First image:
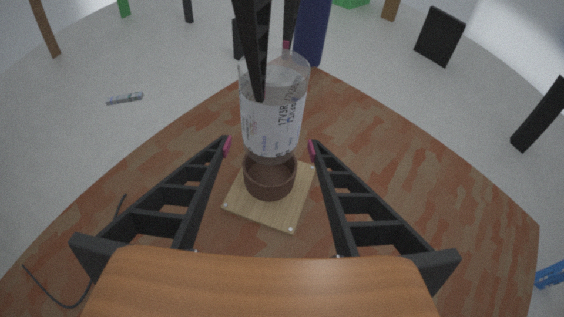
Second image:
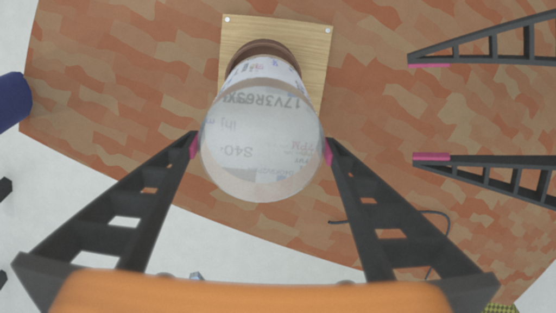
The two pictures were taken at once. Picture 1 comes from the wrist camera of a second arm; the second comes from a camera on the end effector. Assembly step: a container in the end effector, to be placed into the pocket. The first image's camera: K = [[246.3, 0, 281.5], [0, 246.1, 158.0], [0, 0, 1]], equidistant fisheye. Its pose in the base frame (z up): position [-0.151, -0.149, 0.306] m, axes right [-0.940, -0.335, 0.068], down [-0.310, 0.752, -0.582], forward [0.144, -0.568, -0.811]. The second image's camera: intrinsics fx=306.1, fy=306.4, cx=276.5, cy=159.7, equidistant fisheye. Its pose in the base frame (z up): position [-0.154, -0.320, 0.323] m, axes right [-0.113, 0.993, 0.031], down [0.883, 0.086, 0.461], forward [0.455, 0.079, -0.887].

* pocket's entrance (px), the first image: [269, 162]
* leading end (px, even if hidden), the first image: [270, 144]
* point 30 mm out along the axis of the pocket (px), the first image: [270, 148]
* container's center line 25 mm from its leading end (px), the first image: [270, 129]
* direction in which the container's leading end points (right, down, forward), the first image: [-0.07, 0.59, 0.81]
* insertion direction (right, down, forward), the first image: [-0.07, 0.58, 0.81]
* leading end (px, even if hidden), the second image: [264, 92]
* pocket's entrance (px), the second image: [263, 80]
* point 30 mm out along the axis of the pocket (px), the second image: [262, 88]
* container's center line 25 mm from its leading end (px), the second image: [263, 101]
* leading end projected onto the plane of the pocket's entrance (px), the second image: [264, 81]
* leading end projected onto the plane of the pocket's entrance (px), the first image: [269, 163]

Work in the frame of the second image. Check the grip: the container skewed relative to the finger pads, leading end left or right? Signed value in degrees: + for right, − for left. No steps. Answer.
0

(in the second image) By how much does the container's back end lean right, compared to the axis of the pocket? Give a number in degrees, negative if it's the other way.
0

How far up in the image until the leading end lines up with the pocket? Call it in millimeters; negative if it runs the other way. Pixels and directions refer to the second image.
0.6
